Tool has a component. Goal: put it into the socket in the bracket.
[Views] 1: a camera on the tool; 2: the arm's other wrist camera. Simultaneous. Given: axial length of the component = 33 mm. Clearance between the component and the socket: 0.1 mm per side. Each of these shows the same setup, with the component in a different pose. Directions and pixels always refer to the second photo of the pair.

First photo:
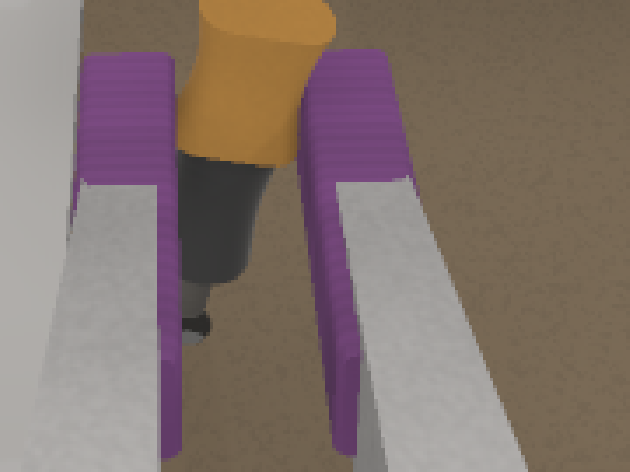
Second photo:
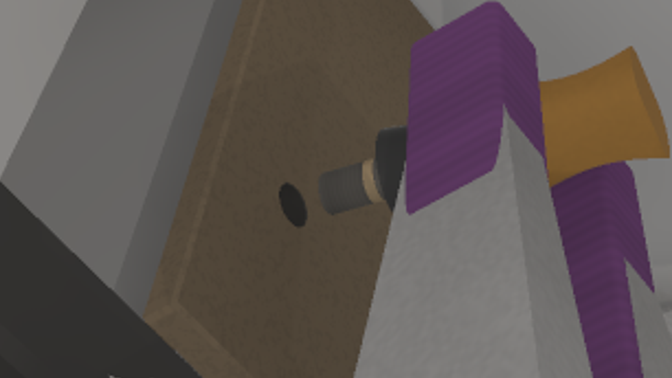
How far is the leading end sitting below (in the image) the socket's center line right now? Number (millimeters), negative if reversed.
0.5
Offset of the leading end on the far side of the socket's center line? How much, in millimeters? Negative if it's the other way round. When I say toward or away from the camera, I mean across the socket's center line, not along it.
-1.3
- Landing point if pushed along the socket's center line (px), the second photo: [289, 213]

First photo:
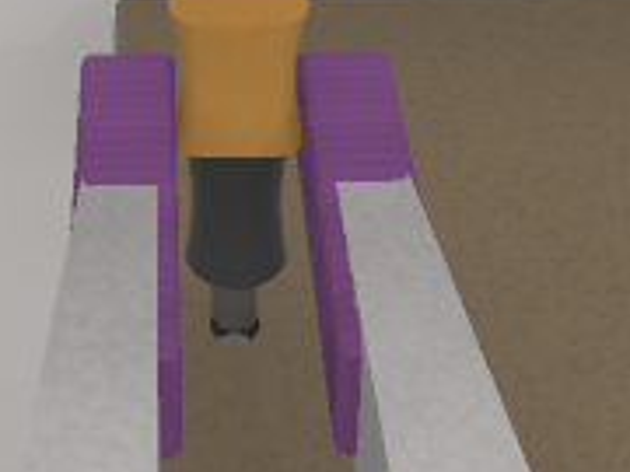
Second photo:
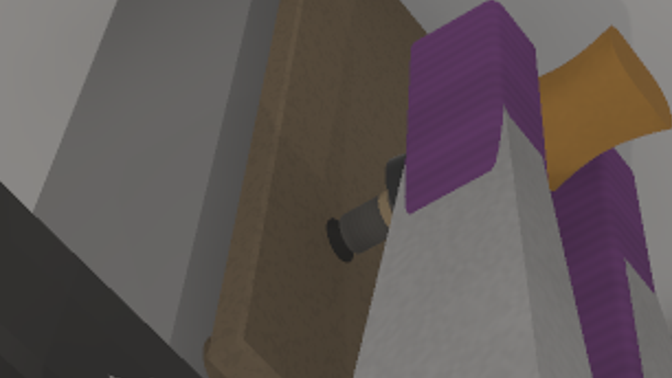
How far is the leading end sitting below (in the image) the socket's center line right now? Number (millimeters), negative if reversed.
0.0
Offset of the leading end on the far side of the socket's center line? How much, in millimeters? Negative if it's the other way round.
0.0
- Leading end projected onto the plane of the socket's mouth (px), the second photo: [340, 240]

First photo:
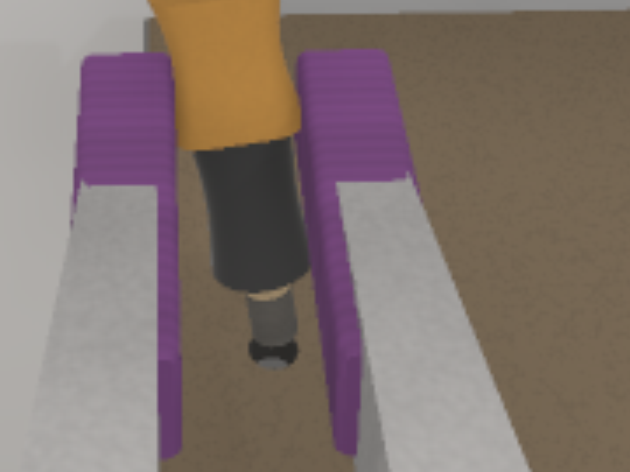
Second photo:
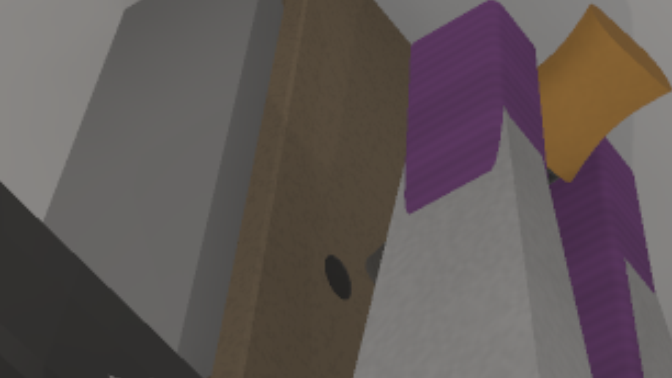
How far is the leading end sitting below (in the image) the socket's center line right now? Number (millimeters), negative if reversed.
1.8
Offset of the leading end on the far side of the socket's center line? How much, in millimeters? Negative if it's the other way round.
-2.5
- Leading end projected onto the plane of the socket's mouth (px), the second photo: [335, 299]

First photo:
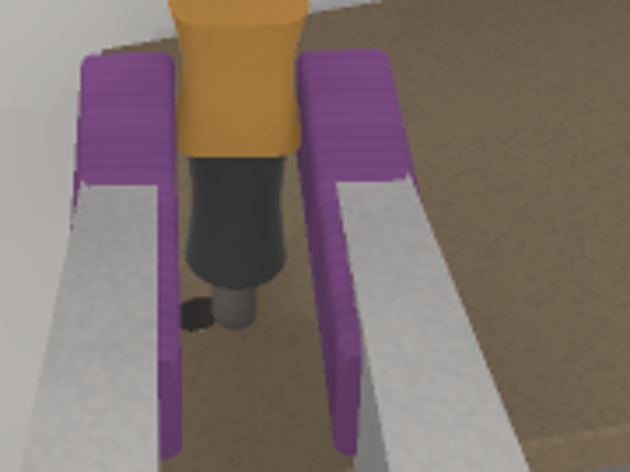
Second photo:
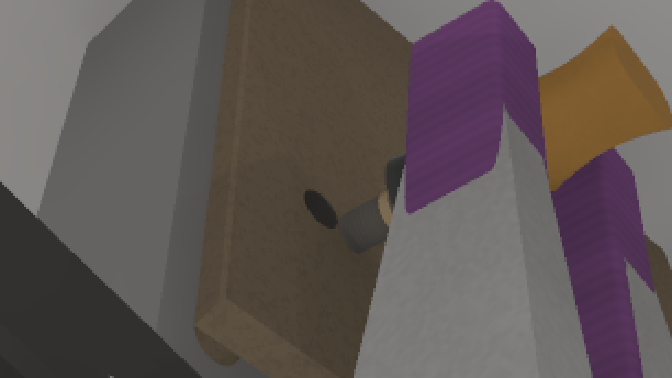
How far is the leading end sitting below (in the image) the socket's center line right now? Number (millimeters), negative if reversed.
3.8
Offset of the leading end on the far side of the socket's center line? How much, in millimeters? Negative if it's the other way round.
0.4
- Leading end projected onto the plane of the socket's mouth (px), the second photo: [346, 238]
